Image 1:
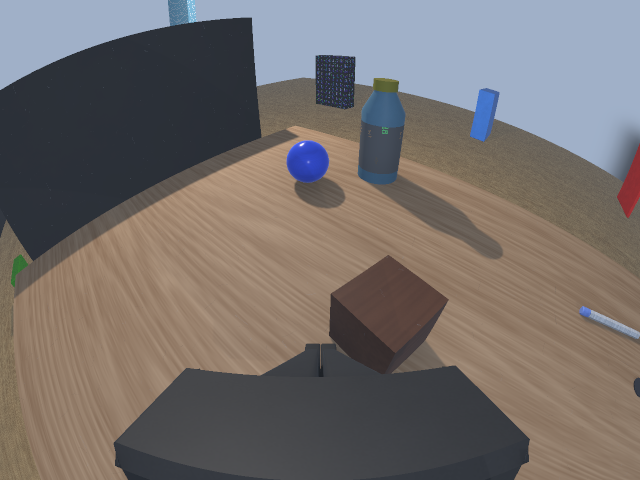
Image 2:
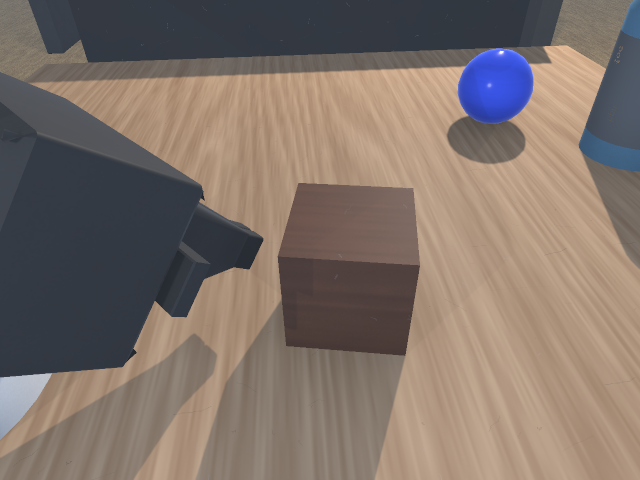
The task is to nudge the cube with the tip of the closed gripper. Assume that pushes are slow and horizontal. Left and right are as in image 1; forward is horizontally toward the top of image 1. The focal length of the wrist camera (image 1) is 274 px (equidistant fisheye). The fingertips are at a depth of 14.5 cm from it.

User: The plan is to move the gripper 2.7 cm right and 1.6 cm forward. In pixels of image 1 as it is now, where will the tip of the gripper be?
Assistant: (365, 330)

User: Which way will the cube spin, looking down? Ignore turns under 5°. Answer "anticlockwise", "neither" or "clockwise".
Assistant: neither

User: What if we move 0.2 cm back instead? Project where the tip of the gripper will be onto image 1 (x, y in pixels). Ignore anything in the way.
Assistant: (320, 358)
